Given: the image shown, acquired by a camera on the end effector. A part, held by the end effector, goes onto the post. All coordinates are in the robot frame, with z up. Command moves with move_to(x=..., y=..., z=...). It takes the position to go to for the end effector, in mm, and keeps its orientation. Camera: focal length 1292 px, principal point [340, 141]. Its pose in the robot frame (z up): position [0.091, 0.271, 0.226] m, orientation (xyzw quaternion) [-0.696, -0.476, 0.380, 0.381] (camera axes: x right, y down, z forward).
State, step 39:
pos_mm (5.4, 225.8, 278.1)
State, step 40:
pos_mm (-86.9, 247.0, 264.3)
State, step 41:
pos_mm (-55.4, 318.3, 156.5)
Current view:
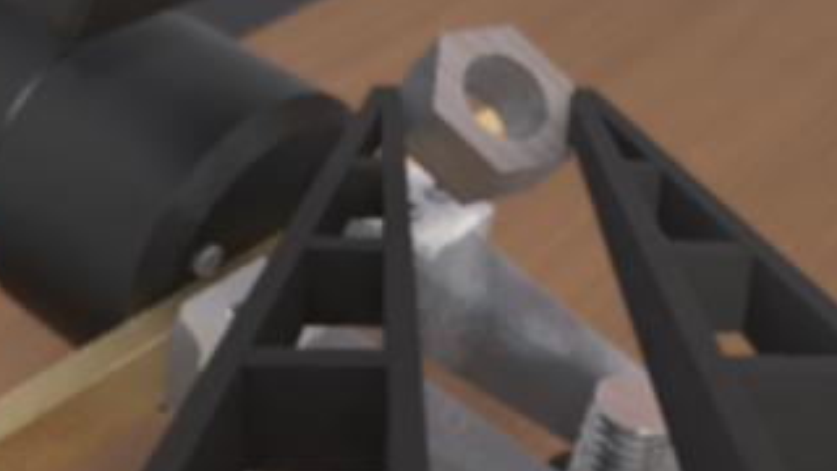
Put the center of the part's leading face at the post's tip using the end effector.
move_to(x=-40.7, y=332.6, z=118.5)
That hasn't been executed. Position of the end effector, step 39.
(5.4, 225.8, 278.1)
